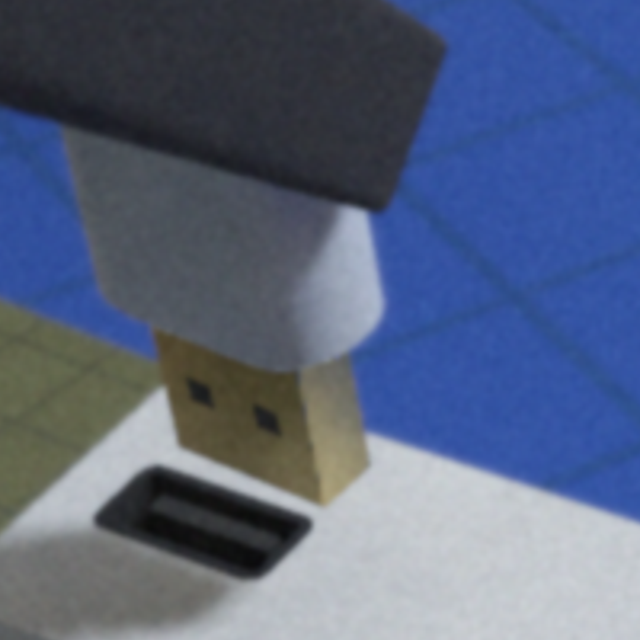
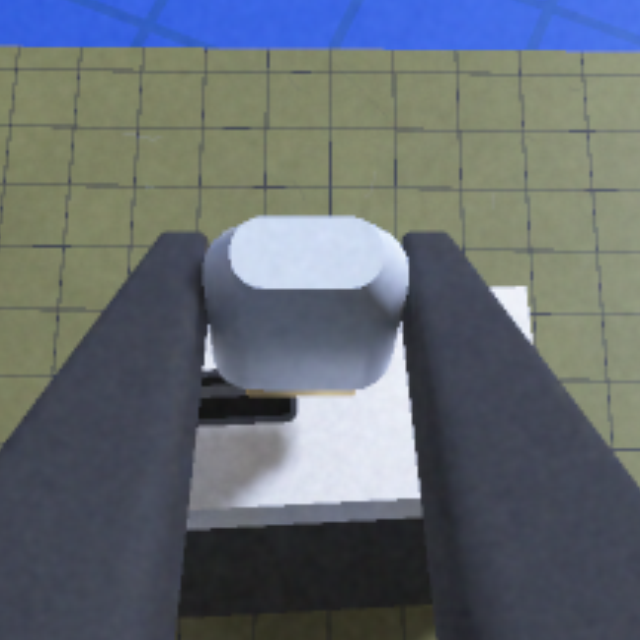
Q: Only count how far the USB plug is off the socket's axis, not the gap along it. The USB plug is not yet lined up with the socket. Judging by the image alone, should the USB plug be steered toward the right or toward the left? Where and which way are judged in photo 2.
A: Toward the left

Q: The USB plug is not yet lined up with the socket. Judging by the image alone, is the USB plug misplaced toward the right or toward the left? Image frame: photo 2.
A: Toward the right

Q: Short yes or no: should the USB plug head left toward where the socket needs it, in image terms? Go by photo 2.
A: Yes

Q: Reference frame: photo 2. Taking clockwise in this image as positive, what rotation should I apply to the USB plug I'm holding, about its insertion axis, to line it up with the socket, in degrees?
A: -3°

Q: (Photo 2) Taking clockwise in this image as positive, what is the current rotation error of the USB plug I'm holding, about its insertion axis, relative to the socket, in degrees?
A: +3°

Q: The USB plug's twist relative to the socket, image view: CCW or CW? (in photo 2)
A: CW
